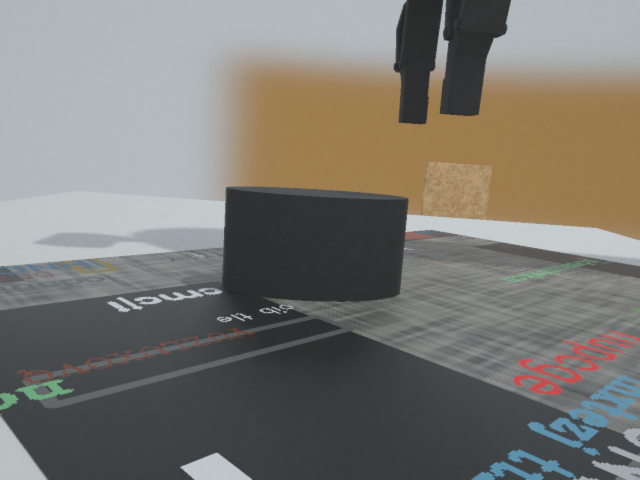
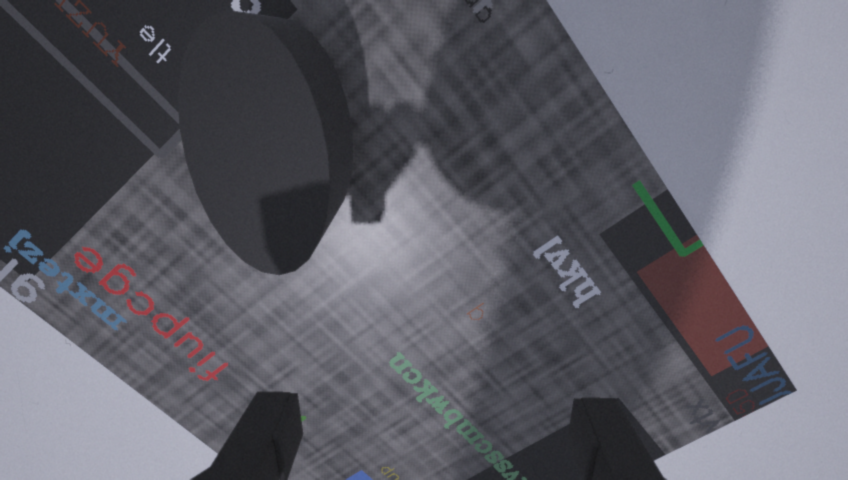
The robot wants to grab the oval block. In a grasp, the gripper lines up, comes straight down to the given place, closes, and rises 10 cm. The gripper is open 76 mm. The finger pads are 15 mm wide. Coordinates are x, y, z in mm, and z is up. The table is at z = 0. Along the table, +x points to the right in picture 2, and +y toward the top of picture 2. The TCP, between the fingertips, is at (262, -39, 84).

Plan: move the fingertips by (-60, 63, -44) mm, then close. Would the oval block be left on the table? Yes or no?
No

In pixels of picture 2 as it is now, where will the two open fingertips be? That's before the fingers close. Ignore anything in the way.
(134, 157) and (369, 158)
